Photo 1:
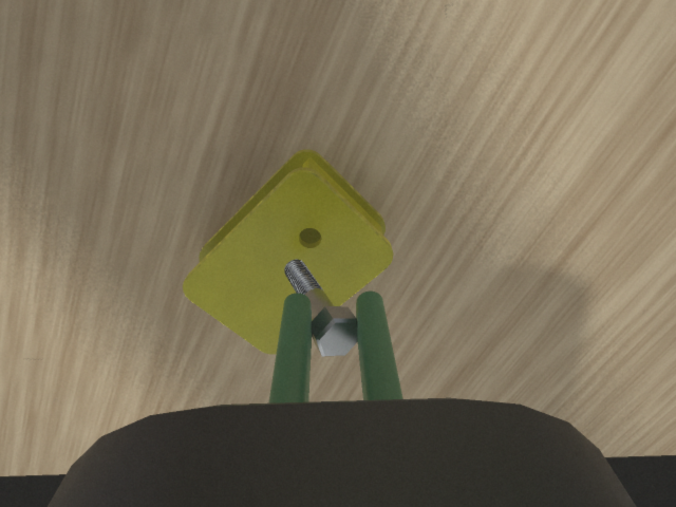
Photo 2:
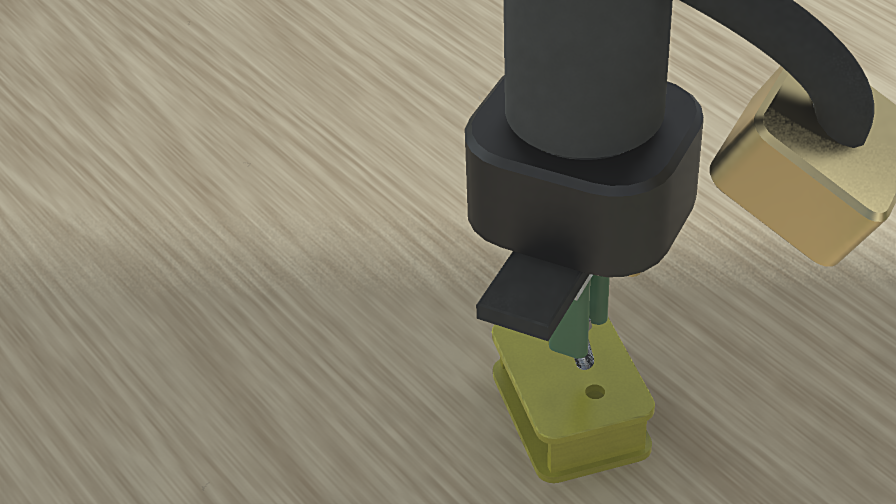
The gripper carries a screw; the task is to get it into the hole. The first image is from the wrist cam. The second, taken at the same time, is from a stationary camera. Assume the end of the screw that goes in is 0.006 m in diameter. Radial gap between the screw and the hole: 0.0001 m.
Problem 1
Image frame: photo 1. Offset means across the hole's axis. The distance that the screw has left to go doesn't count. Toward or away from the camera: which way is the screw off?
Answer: Away from the camera

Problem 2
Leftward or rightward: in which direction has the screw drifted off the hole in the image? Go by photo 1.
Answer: Leftward

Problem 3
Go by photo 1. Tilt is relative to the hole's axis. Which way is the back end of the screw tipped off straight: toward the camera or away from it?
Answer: The back end is tipped toward the camera.

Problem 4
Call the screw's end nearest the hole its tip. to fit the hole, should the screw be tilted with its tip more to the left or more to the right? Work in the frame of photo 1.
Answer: right

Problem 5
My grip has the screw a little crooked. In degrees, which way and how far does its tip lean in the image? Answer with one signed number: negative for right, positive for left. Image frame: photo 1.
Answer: 21°

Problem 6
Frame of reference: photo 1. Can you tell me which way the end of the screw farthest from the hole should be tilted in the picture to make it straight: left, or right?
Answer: Left
